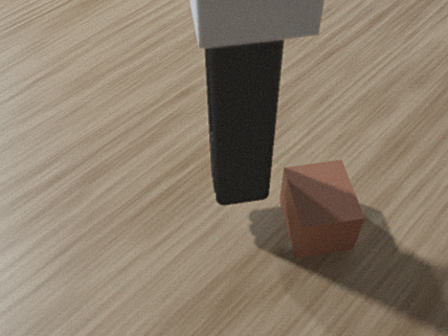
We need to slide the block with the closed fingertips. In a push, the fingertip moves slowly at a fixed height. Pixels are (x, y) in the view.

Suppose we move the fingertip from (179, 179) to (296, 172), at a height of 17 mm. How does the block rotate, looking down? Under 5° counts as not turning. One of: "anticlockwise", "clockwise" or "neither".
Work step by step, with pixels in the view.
In the view, it goes mostly right.
The center of mass is at (318, 208). Projected to the push's height, it's at (320, 199).
The push's line passes above the center of mass.
Pushing right, above the center of mass, turns it clockwise.
Answer: clockwise
